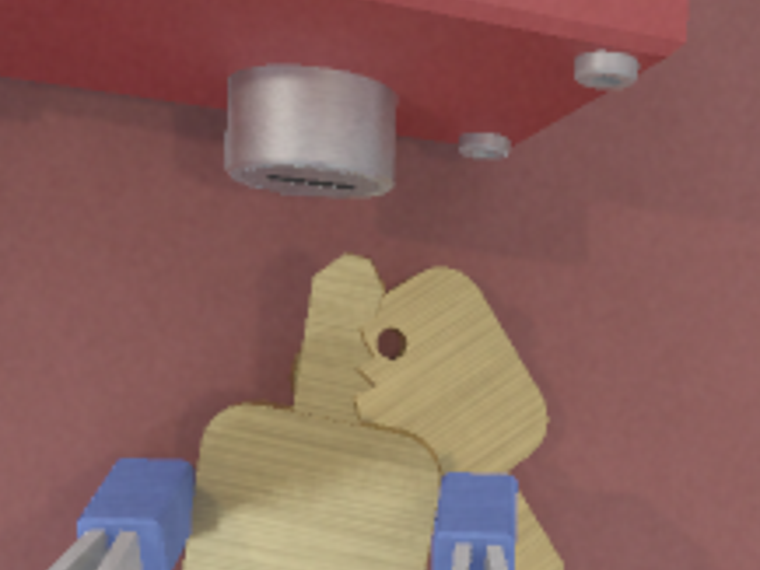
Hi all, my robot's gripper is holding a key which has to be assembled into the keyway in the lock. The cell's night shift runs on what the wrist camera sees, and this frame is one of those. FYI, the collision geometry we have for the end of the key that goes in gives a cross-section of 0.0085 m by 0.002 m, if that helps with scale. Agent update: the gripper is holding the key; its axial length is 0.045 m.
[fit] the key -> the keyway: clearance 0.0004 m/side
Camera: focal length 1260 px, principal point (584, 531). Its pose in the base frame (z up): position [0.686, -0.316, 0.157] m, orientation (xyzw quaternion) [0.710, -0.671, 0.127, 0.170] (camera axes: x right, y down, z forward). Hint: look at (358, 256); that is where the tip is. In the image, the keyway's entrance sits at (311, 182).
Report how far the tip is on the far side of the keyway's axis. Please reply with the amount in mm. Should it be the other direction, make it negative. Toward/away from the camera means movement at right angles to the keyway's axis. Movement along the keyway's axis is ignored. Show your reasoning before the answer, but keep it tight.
Tip at (358, 256), keyway at (311, 182)
Gap along the axis ≈ 7.0 mm
Pushed straight in, it lands at (360, 190)
Its miss has a component of 4.6 px away from the camera
Scale that way ≈ 1.87 px/mm
Offset = 4.6 / 1.87 = 2.5 mm
Final answer: +2.5
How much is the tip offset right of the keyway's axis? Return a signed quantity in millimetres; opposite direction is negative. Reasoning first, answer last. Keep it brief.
Tip at (358, 256), keyway at (311, 182)
Gap along the axis ≈ 7.0 mm
Pushed straight in, it lands at (360, 190)
Its miss has a component of 50.1 px right
Scale that way ≈ 9.5 px/mm
Offset = 50.1 / 9.5 = 5.3 mm
Final answer: +5.3
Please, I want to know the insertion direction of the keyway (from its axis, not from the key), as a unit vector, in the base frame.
[1.00, 0.03, 0.00]
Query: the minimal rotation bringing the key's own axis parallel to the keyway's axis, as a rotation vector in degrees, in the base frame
[0, 15, 4]
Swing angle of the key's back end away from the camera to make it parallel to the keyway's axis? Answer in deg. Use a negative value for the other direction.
-14
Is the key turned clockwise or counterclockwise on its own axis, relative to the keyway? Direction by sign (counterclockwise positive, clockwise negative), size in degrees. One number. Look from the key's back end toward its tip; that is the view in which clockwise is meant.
+21
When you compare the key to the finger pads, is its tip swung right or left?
right
